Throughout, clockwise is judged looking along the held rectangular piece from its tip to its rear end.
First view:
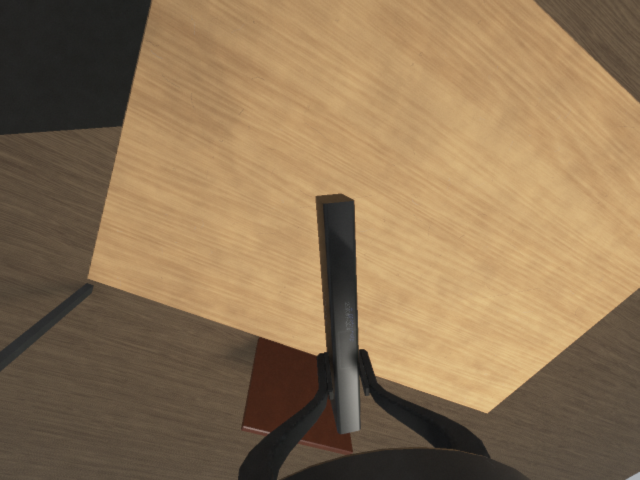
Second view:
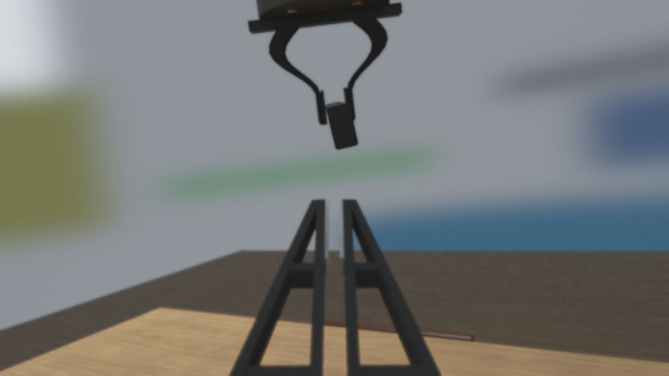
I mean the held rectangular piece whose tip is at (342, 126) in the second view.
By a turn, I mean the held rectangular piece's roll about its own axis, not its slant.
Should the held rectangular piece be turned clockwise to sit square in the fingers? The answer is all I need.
Yes
